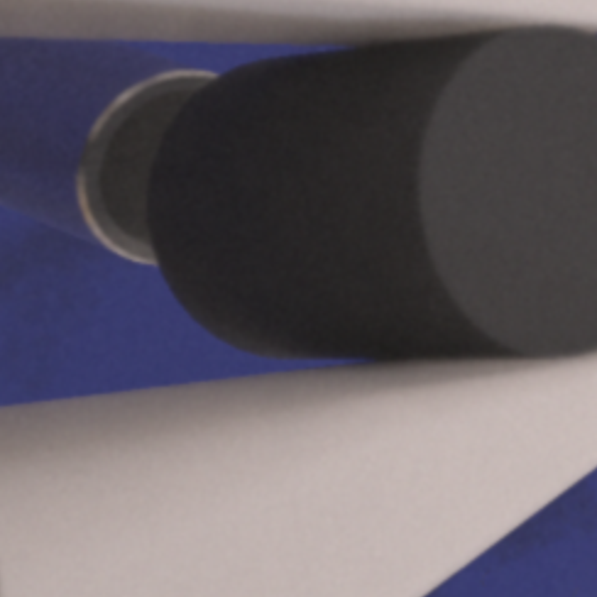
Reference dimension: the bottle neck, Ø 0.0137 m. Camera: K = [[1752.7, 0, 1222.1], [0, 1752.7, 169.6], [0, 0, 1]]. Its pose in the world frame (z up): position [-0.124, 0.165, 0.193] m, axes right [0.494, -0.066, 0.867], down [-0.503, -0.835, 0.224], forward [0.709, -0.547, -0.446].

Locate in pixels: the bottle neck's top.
(184, 169)
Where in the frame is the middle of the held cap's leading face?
(295, 208)
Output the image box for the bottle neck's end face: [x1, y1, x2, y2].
[80, 71, 278, 265]
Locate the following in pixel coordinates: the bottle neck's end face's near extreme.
(91, 135)
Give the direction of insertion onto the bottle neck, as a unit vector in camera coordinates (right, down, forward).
[-0.87, -0.22, 0.45]
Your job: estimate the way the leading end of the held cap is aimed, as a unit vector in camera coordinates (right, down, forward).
[-0.89, 0.05, 0.46]
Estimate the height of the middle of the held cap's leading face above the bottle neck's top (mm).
12 mm
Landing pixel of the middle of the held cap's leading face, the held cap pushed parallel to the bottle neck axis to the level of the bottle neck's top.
(183, 166)
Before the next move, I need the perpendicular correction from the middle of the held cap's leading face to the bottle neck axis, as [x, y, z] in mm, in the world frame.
[0.0, -0.2, 0.0]
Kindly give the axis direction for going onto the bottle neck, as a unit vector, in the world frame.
[0.00, 0.00, -1.00]
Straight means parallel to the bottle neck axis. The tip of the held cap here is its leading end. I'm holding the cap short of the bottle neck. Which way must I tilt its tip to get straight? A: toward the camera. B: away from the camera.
A
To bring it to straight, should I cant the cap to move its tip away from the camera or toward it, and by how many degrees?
Tip toward the camera, 6°
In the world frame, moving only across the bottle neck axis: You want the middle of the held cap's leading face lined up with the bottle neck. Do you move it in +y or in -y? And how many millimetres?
0 mm
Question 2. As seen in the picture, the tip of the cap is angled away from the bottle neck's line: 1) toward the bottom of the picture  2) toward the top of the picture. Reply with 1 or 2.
1
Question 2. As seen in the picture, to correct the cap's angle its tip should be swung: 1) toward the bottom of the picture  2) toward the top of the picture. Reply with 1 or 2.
2
